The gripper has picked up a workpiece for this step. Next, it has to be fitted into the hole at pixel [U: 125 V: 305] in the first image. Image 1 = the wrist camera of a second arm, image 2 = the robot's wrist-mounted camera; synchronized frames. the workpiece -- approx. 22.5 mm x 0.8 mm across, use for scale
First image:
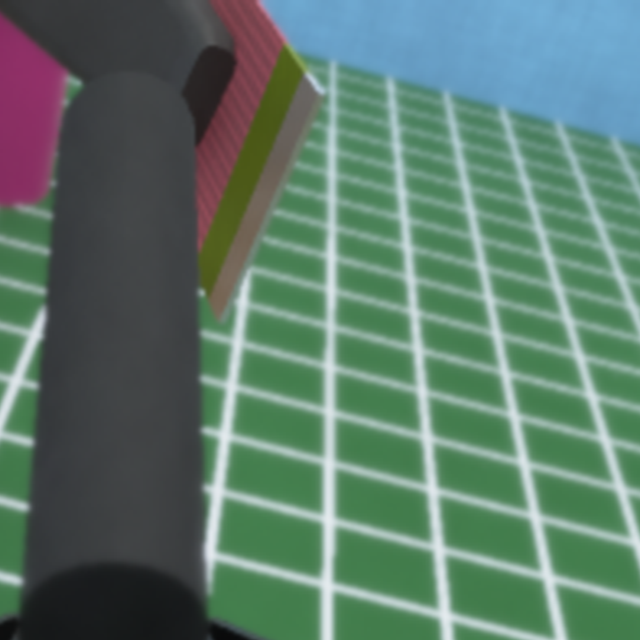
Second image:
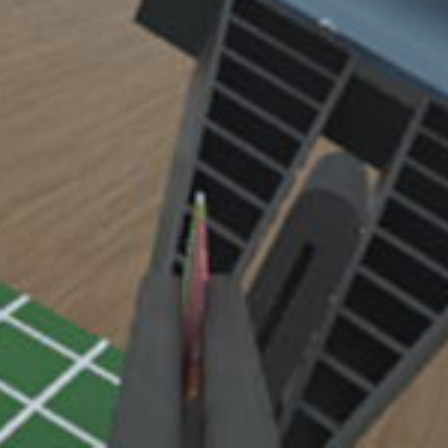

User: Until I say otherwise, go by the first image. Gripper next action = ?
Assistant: Tilt the workpiece's back end 14° right and 2° toward the camera, pivoting on its leading end. Twist it 19° clockwise, as seen from its back end. Shift the workpiece 13.2 mm left. Then guide it straight in.

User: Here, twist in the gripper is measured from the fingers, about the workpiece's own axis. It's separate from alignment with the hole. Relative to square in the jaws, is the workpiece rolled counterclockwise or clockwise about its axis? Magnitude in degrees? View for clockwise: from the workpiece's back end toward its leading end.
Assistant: clockwise, 9°
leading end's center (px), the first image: (268, 216)
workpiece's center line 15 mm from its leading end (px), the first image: (224, 140)
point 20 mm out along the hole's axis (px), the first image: (128, 179)
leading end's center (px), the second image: (187, 274)
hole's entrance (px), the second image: (273, 319)
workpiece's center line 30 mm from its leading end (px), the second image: (188, 379)
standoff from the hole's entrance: 11.7 mm
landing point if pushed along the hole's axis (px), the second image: (201, 257)
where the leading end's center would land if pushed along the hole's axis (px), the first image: (275, 293)
